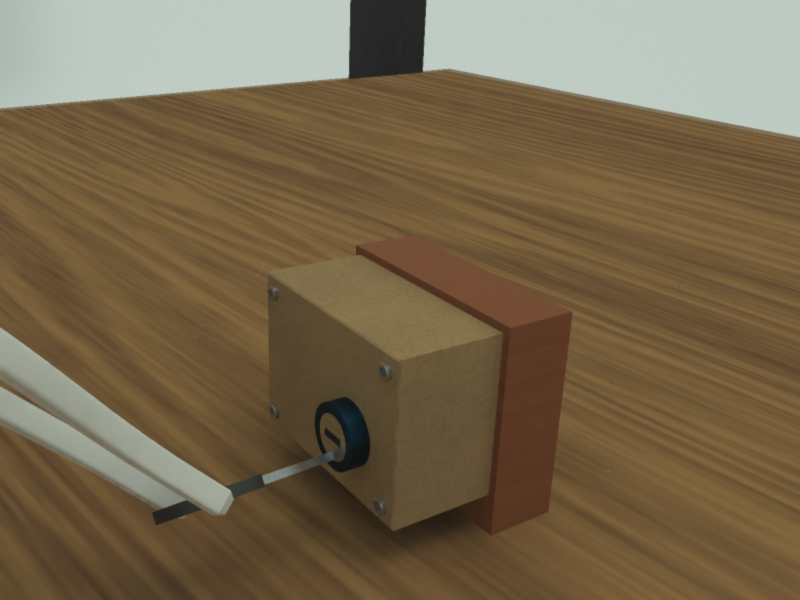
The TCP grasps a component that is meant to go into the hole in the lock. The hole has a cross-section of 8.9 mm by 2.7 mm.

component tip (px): x=331, y=455
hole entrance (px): x=332, y=437
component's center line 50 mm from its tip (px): x=187, y=507
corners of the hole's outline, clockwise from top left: x=324, y=426, x=340, y=440, x=340, y=448, x=324, y=434
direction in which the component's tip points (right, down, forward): [0.68, -0.14, 0.72]
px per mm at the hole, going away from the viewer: 1.5
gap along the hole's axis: 0.5 mm
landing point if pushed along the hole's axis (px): x=333, y=455
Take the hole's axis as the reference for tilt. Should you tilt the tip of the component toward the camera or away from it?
toward
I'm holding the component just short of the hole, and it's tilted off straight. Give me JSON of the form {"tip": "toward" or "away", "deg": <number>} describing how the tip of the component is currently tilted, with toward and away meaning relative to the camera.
{"tip": "away", "deg": 13}
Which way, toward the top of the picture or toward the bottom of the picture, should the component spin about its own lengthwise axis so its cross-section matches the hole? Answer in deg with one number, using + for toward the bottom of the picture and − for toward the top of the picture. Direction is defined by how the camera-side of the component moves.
37
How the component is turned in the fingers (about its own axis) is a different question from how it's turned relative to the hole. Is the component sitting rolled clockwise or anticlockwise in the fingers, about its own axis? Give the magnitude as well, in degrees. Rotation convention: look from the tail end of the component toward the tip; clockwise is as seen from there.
anticlockwise, 4 degrees
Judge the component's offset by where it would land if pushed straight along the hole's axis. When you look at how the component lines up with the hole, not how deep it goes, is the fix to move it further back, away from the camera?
No
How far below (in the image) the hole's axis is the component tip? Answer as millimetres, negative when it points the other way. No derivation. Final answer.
5.1
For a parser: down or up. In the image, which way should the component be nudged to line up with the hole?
up
